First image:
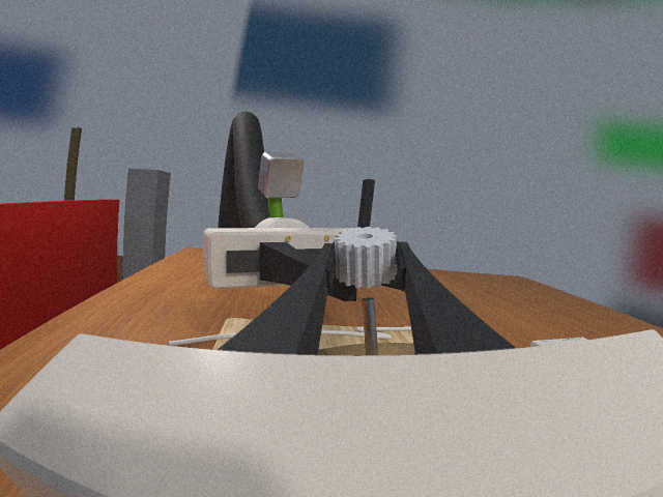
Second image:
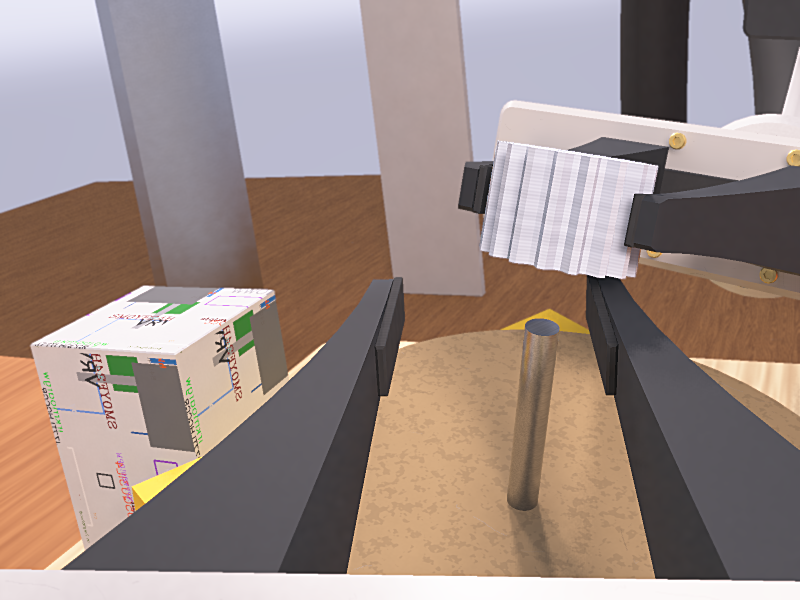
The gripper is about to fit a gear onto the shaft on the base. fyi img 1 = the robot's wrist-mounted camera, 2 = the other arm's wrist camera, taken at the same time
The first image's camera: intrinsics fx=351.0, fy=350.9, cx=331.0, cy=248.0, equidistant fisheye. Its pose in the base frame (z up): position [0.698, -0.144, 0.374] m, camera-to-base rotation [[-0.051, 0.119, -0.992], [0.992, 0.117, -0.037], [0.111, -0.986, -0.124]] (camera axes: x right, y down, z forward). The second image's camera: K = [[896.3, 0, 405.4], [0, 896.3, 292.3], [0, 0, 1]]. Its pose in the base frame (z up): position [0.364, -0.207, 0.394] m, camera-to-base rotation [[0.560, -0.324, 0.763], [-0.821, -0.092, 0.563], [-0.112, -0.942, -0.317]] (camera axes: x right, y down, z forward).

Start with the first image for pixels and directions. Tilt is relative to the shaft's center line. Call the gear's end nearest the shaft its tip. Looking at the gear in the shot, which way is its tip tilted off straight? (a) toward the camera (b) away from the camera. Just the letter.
b
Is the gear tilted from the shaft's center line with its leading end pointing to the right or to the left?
left
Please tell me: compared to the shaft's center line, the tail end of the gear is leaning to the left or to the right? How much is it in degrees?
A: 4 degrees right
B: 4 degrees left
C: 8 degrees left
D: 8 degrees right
A
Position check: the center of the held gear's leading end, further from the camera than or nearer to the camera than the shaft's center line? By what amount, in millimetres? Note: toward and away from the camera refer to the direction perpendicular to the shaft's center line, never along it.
nearer, 3.5 mm
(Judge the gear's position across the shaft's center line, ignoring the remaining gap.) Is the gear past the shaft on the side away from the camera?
No
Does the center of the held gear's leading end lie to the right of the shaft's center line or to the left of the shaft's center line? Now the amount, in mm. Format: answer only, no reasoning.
right, 0.2 mm
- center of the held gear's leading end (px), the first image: (366, 274)
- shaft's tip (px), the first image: (367, 298)
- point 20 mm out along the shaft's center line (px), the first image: (364, 262)
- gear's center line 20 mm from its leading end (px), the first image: (365, 238)
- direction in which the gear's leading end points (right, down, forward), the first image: [0.05, 0.93, 0.36]
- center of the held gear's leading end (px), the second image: (556, 260)
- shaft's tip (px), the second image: (542, 327)
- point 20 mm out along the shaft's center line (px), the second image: (552, 237)
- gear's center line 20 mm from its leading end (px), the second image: (575, 159)
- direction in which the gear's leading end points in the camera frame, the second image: [-0.15, 0.97, 0.20]
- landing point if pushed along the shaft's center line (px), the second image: (549, 319)
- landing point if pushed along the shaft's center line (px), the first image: (368, 300)
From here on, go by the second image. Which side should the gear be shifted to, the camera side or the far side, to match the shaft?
The camera side, 3.2 mm.
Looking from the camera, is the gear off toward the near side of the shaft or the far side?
Far side
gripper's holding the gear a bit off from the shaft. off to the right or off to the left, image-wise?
to the right
